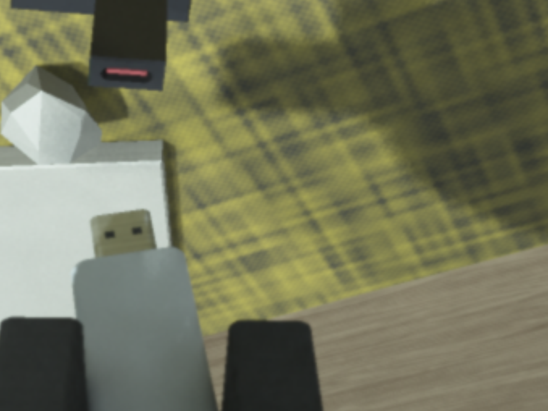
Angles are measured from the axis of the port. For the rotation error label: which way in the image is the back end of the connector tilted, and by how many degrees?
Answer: Right, 11°
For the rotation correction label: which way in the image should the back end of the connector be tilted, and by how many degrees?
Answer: Left, 11°
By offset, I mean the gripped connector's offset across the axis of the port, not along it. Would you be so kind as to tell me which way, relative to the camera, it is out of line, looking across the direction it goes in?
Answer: Toward the camera
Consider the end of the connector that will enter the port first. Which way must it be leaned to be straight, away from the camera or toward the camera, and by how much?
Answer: Away from the camera, 5°
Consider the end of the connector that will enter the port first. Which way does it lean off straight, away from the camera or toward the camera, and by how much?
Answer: Toward the camera, 5°
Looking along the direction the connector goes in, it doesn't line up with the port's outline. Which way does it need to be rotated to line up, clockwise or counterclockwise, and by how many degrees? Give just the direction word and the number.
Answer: clockwise 5
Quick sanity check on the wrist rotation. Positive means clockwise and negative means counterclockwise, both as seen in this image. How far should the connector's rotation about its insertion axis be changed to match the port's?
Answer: 5°
